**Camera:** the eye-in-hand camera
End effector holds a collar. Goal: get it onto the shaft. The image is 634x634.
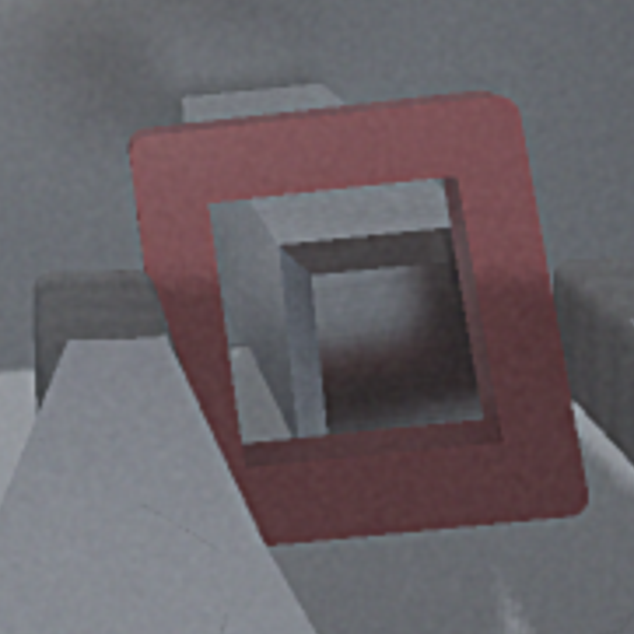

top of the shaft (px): [399, 348]
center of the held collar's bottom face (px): [340, 303]
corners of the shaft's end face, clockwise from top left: [311, 275], [470, 259], [487, 421], [327, 438]
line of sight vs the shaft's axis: 30 degrees
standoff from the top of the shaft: 2.9 mm
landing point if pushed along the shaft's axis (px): [329, 287]
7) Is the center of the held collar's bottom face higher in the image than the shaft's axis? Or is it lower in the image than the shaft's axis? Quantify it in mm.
4.7 mm higher
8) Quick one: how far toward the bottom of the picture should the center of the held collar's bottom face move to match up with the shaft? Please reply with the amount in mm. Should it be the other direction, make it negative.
4.7
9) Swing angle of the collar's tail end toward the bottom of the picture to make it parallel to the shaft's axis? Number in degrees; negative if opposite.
7
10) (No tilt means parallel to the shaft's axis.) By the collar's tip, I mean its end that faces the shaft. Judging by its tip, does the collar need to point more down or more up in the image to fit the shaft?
up
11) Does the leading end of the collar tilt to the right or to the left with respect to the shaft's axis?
right
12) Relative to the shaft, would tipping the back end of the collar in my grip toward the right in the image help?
Yes
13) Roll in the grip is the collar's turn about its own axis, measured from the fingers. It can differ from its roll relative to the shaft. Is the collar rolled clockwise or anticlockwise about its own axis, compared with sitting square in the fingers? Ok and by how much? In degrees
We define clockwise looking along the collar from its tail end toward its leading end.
6 degrees anticlockwise
